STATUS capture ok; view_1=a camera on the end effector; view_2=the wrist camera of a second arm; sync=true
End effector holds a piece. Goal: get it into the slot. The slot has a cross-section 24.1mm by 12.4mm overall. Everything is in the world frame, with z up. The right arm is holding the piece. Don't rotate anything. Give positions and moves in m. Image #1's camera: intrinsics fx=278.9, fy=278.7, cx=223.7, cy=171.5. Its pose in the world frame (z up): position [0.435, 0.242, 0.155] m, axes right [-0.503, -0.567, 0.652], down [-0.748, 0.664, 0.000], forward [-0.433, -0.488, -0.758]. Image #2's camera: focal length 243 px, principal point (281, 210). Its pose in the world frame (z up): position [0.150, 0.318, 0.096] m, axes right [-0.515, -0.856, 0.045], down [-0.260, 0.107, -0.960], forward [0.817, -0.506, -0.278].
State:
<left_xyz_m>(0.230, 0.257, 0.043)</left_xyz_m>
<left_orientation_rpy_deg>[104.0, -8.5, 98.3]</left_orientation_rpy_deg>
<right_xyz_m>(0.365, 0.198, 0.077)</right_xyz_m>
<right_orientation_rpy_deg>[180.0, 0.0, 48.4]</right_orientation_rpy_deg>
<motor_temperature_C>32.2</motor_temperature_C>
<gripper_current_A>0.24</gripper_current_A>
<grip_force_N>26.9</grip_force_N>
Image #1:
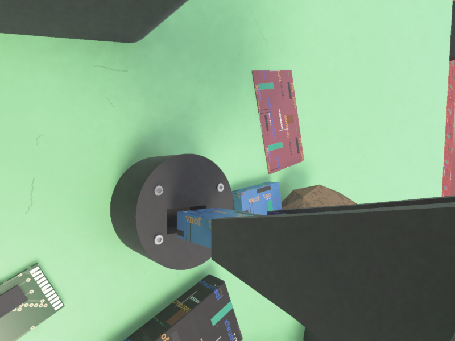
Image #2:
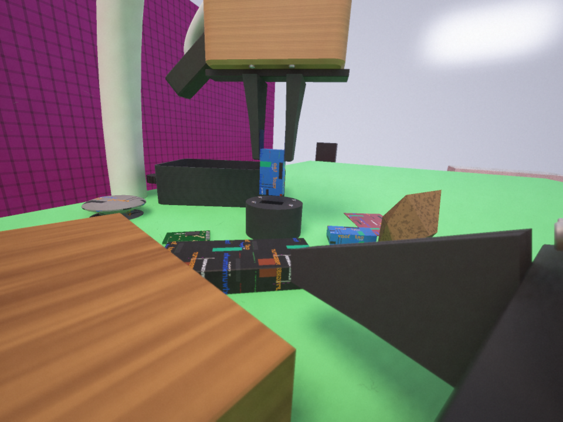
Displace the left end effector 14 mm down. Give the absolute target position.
(0.230, 0.257, 0.029)

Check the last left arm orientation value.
[104.0, -8.5, 98.3]
